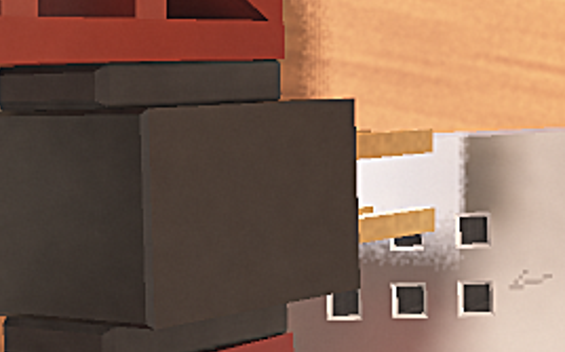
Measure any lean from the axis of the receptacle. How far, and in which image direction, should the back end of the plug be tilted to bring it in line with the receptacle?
25° to the right
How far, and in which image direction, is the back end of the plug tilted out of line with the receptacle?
25° to the left
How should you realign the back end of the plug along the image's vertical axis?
Tilt it up
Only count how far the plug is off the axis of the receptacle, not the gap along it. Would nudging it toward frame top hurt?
Yes
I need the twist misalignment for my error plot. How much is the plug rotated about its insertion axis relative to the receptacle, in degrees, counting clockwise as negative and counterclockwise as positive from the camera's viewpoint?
-2°
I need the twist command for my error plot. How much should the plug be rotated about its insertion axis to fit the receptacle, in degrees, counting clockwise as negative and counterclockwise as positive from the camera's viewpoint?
2°
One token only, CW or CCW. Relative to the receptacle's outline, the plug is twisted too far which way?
CW
